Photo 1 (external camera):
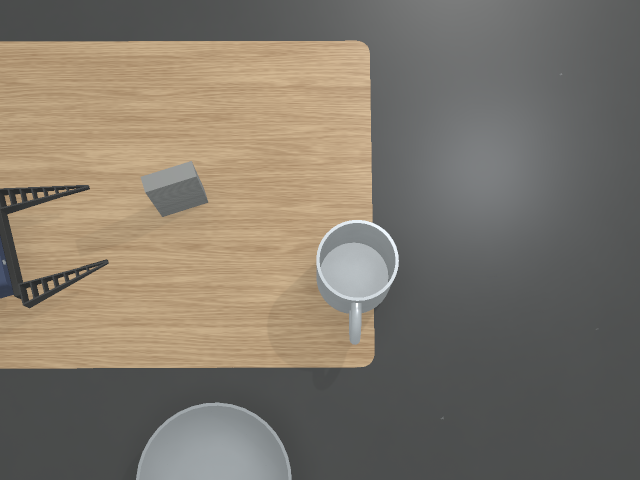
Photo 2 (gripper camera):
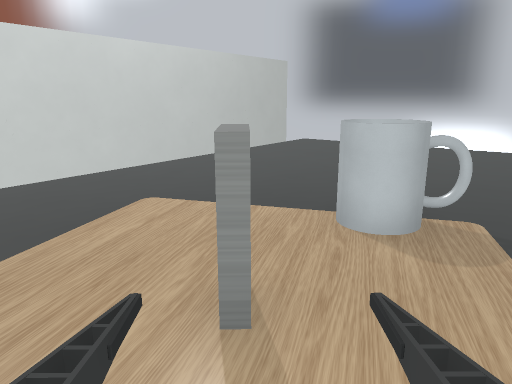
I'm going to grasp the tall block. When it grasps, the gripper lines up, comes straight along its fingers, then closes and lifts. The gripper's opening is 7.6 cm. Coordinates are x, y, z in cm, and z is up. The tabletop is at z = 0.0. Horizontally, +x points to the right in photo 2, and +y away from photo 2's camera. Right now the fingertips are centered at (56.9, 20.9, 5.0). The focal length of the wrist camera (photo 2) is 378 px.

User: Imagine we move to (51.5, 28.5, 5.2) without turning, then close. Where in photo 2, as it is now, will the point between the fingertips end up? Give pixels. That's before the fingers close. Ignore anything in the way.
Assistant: (153, 222)

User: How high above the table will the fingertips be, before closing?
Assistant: 5.2 cm

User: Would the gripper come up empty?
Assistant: Yes
